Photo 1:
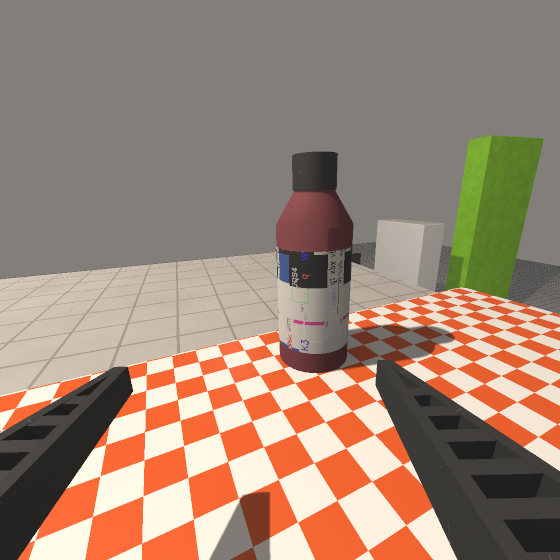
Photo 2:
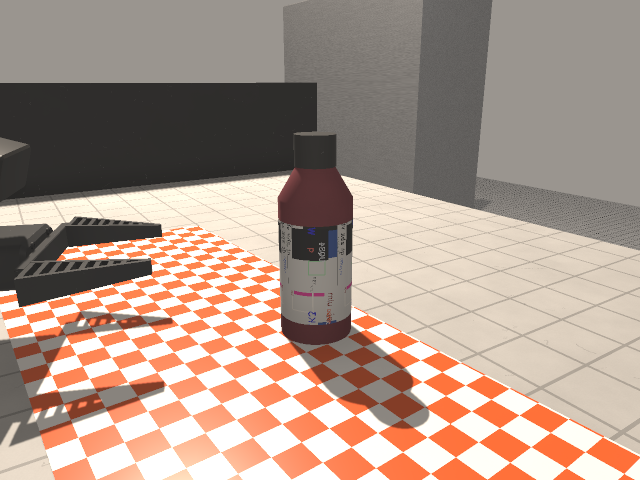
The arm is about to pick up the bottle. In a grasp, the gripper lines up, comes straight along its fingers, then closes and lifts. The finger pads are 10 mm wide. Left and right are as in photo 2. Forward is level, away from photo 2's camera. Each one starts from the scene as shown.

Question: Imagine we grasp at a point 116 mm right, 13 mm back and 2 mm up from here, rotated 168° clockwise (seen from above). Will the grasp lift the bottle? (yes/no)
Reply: yes

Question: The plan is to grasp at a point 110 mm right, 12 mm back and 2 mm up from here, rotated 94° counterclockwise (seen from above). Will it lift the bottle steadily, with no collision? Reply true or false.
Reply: true

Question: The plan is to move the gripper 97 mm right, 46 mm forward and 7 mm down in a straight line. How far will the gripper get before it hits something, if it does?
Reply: About 86 mm

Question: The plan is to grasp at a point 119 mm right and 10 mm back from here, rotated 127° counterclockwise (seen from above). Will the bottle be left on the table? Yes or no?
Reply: No
